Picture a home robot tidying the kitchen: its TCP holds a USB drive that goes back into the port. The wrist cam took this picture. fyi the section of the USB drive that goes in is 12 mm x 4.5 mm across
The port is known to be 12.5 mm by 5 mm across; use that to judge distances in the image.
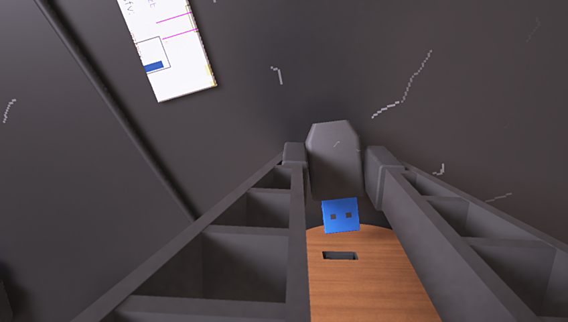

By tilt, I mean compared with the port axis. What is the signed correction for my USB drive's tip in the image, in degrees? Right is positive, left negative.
-11°

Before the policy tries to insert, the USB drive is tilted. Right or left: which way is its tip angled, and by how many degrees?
Right, 11 degrees

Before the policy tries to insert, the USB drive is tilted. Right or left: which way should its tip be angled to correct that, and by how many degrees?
Left, 11 degrees

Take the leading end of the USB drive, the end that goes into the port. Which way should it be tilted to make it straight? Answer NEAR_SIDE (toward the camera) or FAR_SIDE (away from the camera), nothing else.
FAR_SIDE

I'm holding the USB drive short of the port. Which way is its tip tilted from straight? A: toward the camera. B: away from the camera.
A

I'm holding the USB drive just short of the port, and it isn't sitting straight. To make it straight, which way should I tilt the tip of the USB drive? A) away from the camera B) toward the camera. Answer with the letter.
A
